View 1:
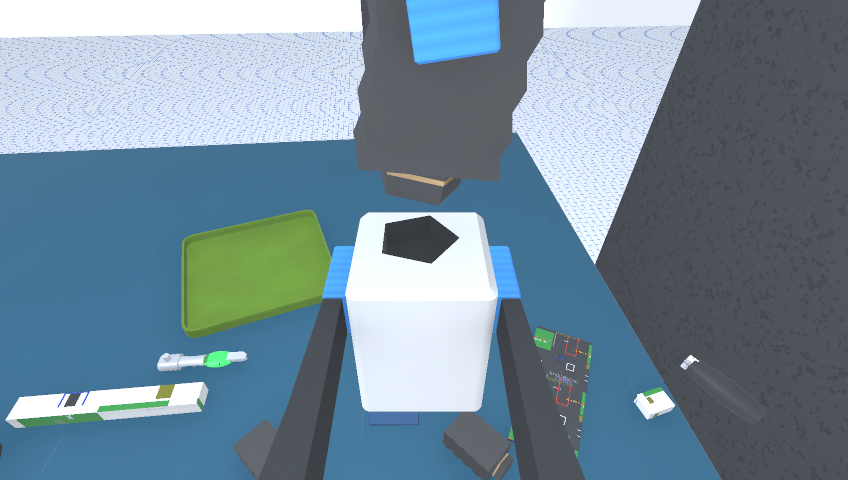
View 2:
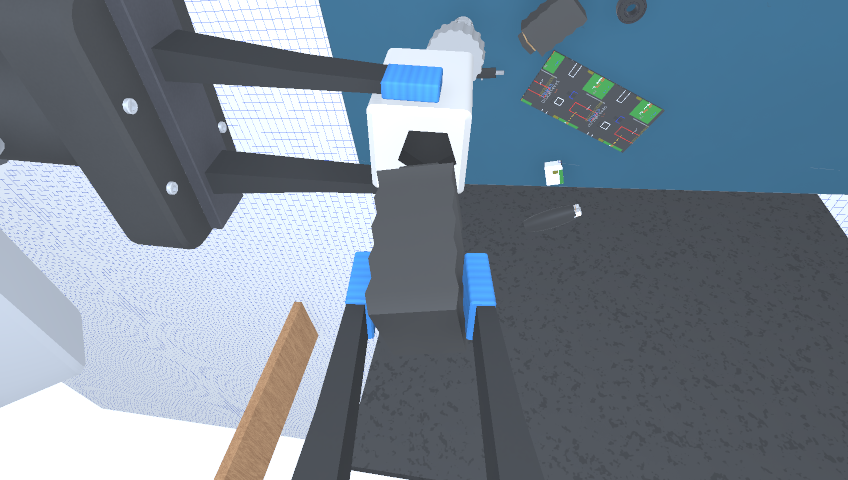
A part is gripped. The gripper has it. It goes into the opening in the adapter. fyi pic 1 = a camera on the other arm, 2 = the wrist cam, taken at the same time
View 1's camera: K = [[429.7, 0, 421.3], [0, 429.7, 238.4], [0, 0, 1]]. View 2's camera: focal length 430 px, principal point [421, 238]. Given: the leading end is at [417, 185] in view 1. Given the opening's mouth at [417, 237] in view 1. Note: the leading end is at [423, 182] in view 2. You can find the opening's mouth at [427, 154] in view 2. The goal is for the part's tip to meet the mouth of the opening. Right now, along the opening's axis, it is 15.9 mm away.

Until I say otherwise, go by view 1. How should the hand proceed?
Swing the part's tail end 10 degrees left and 5 degrees to the near side, pivoting on its leading end. Roll it 10 degrees clockwise, as seen from its tail end. Then push it straight in.
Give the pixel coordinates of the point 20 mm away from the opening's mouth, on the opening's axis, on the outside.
[417, 170]
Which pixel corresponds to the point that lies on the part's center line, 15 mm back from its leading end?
[428, 124]
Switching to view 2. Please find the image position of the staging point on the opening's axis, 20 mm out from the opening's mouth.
[421, 190]
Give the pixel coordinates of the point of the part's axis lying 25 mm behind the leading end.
[422, 246]
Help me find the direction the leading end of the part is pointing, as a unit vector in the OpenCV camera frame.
[0.01, -0.83, 0.56]
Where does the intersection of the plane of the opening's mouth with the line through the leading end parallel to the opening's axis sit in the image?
[427, 153]
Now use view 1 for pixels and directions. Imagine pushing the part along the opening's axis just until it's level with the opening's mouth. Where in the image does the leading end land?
[417, 237]
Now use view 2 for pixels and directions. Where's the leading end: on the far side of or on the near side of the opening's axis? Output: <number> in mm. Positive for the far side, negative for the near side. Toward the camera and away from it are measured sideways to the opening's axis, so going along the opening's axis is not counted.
-0.1
